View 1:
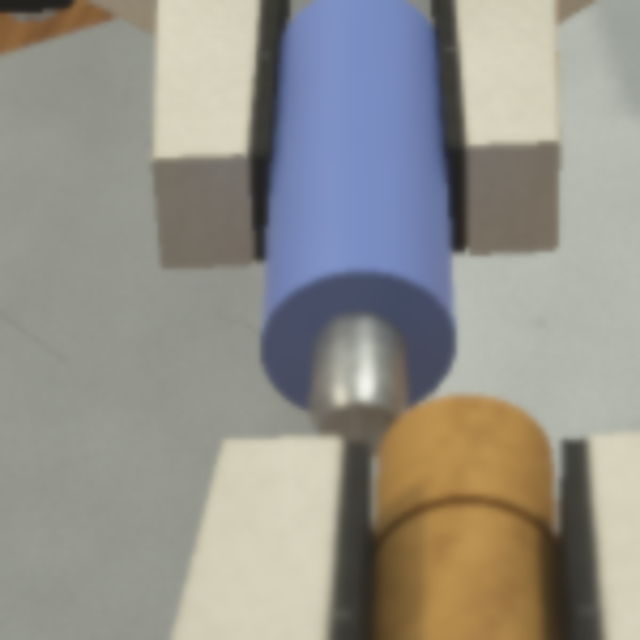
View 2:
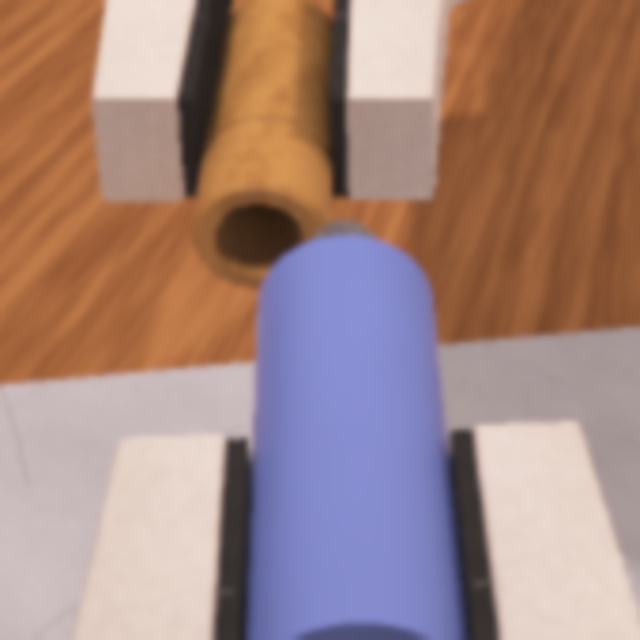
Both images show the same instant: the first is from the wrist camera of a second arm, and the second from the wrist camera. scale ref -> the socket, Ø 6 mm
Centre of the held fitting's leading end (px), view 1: [358, 431]
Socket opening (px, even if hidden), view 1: [465, 457]
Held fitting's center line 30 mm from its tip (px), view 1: [358, 86]
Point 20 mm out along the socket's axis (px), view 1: [464, 213]
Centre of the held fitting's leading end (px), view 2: [343, 244]
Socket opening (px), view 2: [259, 240]
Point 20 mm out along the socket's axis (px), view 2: [233, 483]
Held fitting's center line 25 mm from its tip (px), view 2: [353, 558]
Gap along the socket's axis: 1.2 mm
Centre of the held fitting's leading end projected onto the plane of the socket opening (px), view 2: [343, 232]
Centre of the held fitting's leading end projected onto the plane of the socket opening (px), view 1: [357, 448]
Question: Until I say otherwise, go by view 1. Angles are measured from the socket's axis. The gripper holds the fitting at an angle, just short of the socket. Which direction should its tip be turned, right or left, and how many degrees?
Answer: Left, 3 degrees
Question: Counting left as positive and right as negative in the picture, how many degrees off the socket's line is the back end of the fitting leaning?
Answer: 3°
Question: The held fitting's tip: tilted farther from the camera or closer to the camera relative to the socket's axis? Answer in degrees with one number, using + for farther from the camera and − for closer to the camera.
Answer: 2
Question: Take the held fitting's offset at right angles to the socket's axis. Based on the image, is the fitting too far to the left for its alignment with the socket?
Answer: Yes
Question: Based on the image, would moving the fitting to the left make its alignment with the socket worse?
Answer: Yes
